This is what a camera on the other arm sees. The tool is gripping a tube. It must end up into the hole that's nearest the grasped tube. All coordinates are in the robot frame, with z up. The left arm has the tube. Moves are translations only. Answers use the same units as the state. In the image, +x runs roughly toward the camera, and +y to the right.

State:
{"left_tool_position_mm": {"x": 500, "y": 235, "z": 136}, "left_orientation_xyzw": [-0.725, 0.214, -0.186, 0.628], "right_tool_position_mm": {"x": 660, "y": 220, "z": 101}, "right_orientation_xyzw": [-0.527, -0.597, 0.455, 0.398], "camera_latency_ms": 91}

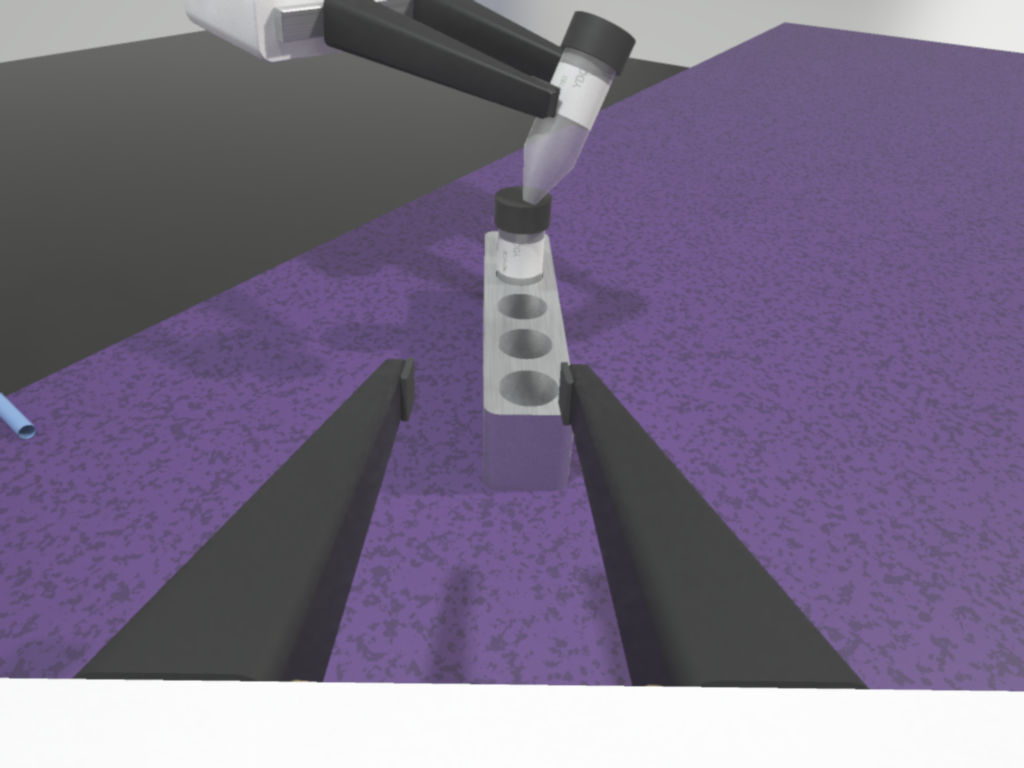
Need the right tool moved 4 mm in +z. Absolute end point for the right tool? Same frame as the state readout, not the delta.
{"x": 660, "y": 220, "z": 105}

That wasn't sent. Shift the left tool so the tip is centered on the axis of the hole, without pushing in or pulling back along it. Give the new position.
{"x": 500, "y": 235, "z": 136}

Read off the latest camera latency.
91 ms
